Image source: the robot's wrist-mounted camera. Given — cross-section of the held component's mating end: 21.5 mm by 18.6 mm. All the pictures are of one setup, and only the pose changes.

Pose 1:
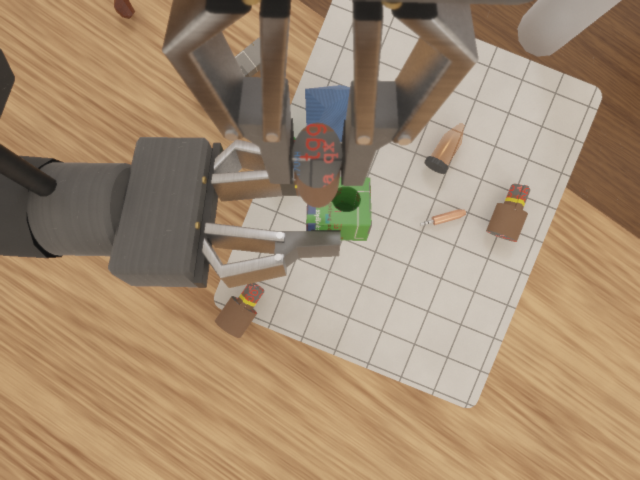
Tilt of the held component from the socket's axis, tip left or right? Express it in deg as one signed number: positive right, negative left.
0

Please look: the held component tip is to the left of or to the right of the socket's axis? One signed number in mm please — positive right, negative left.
-17.4

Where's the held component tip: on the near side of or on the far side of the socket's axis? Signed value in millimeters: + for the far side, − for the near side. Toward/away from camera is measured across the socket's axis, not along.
-11.5

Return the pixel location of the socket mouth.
[346, 199]

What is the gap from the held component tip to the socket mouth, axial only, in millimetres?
24.9 mm

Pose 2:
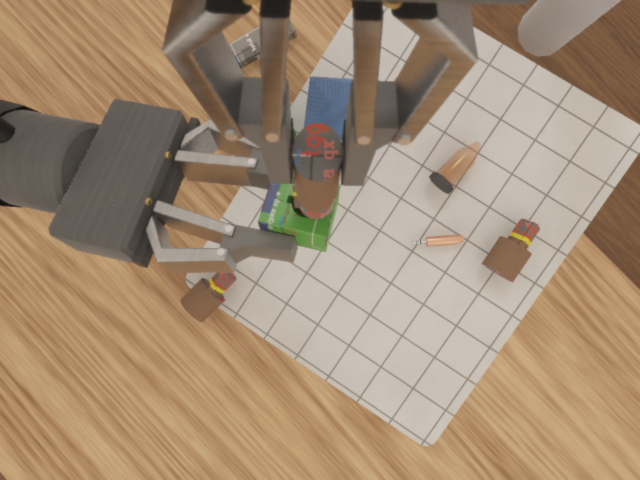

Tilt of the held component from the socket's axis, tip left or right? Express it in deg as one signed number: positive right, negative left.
0

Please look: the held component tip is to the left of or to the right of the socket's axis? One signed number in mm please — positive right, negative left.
4.9

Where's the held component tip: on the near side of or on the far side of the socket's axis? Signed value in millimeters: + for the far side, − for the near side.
-3.6

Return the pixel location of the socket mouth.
[307, 203]

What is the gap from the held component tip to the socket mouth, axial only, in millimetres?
4.8 mm

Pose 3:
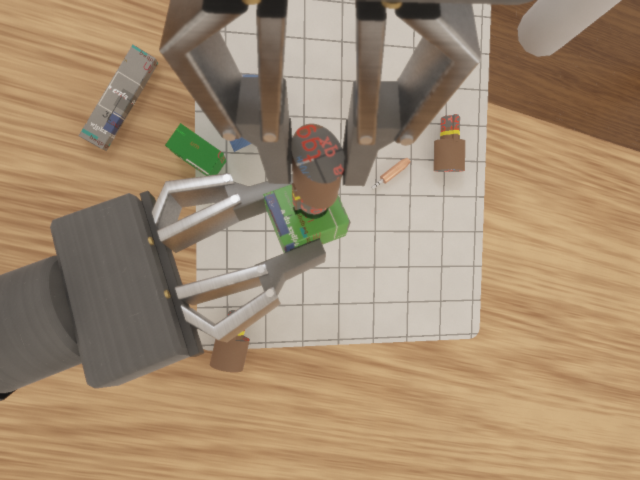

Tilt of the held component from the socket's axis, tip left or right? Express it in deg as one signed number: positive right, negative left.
0

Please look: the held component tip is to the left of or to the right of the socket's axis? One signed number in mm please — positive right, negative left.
0.0

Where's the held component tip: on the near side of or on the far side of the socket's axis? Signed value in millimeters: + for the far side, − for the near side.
0.0

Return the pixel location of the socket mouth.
[313, 204]

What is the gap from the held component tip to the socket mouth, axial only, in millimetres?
6.0 mm

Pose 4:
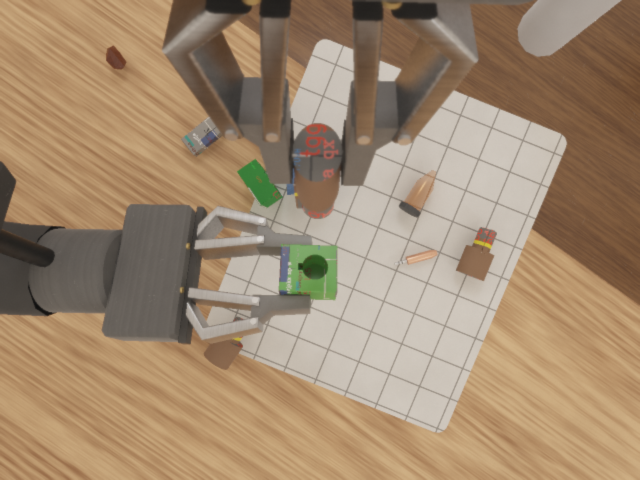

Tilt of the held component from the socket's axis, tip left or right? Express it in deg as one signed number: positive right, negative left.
1

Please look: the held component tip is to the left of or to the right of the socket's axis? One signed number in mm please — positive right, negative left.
0.4

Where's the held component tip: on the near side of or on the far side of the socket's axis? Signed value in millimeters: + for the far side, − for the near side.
16.7

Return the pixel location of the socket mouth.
[315, 266]

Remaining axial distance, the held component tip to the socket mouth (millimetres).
Hard to tell at this size: probably 58 to 87 mm. A closer look would settle it.
